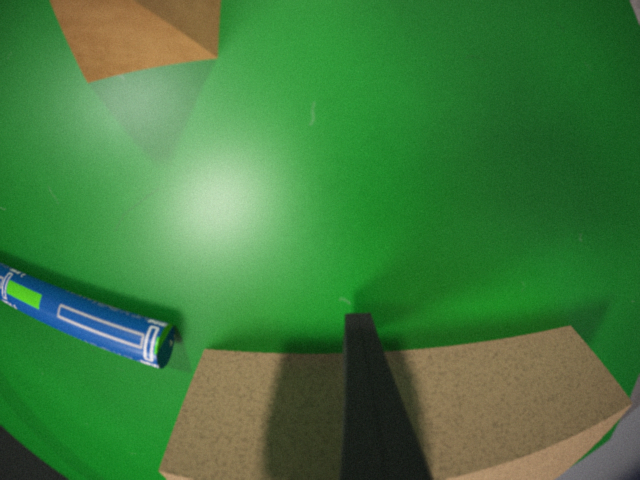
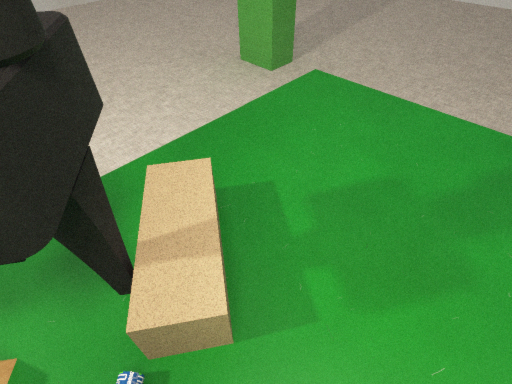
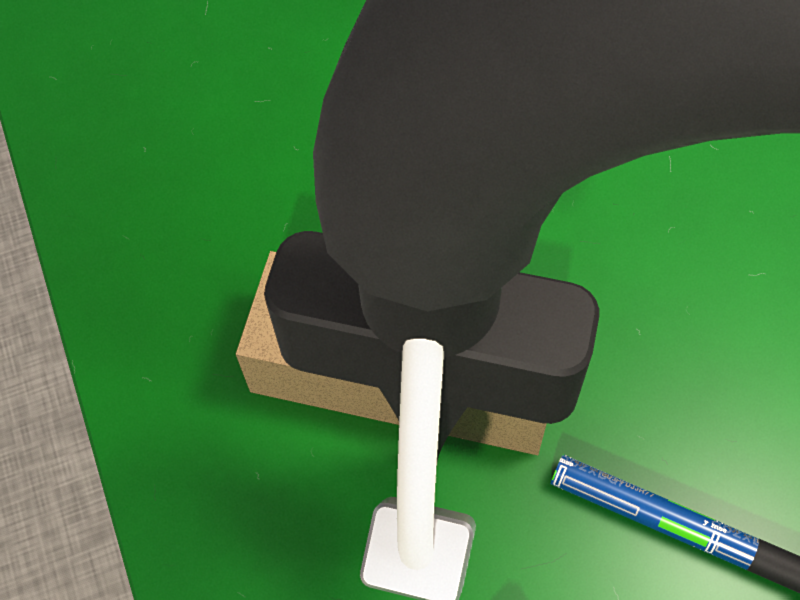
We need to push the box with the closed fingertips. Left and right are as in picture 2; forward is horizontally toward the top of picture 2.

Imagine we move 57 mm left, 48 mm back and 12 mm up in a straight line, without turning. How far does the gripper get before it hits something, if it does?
All the way
